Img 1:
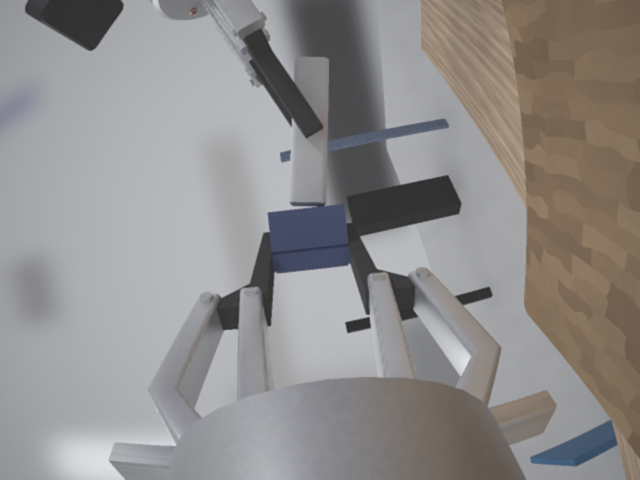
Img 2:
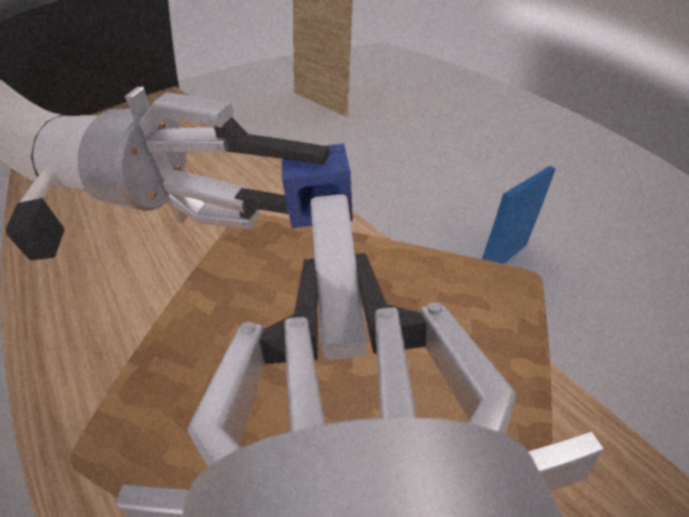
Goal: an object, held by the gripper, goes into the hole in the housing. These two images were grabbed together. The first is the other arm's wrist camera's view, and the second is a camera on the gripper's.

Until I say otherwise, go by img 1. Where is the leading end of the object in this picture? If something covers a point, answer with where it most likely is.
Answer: [307, 205]

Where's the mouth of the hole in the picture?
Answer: [306, 211]

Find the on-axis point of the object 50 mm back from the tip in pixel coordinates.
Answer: [310, 102]

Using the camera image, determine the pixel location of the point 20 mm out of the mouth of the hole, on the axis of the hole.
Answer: [301, 168]

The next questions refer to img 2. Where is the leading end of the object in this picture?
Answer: [329, 206]

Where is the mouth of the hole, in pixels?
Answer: [319, 201]

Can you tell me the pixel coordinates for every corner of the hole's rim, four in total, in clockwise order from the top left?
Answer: [297, 189], [337, 184], [339, 213], [302, 217]

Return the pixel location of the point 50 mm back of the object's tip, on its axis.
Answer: [339, 301]

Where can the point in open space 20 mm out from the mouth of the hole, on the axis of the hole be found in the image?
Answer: [323, 230]

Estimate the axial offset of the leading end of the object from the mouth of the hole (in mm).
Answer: 3.3 mm

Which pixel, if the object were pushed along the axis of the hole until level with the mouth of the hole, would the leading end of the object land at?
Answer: [329, 202]

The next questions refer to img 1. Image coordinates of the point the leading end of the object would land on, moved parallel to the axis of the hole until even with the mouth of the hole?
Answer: [308, 212]

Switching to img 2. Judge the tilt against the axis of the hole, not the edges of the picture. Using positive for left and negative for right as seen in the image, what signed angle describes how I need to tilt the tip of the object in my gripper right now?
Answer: 2°

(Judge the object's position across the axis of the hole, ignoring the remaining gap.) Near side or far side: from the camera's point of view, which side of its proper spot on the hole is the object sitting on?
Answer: Far side

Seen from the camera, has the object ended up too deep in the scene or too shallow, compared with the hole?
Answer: Too deep

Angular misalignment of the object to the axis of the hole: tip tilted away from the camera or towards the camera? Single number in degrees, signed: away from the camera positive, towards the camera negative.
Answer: -7

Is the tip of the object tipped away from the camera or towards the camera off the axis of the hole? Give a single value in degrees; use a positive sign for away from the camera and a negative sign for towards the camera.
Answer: -7

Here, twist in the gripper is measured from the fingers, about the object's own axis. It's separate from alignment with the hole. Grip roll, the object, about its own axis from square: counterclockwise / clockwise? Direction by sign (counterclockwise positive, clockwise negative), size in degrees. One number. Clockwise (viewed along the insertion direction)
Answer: 0

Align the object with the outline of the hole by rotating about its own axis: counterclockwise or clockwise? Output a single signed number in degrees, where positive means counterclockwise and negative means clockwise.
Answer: 0

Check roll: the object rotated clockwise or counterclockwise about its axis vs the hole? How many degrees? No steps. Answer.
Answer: 0 degrees

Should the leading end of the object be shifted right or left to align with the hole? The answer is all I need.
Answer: Left

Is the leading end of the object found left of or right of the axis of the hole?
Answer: Right

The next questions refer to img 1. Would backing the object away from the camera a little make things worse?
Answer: Yes
